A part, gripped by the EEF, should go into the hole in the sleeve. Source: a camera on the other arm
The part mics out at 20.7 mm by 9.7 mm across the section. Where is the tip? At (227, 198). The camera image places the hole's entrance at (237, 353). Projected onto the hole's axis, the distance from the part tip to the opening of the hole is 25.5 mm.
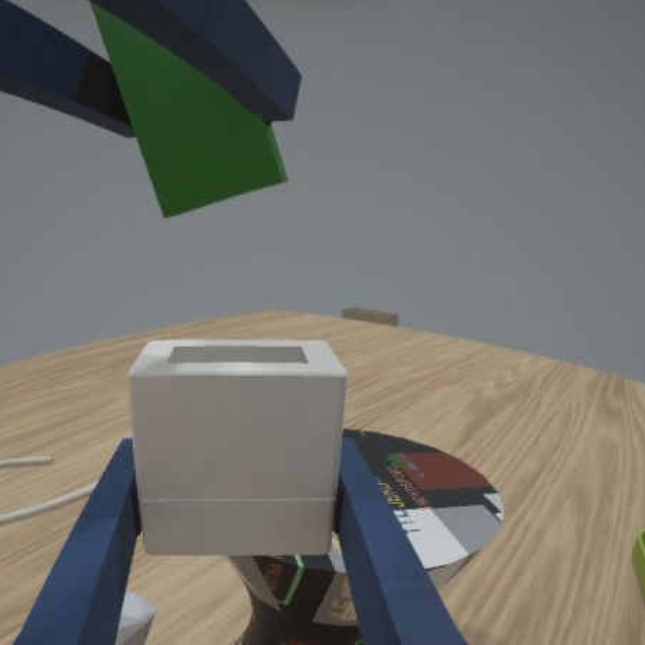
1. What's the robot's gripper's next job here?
Tilt the part's tail end 18.0 degrees right, pivoting on its tip. Twist it 11.4 degrees counterclockwise, as seen from its tail end. Shift the part 2.0 mm right and 11.2 mm towards the camera. Then slide it straight in.
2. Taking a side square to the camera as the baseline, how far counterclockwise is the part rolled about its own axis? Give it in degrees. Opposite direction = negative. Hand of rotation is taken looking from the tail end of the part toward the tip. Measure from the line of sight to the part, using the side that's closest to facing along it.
-12.1
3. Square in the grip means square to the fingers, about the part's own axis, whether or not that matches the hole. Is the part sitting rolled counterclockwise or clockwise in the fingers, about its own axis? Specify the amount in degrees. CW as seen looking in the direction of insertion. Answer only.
Counterclockwise, 21.7 degrees
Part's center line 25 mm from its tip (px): (184, 69)
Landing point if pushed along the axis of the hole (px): (226, 338)
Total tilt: 18.0 degrees
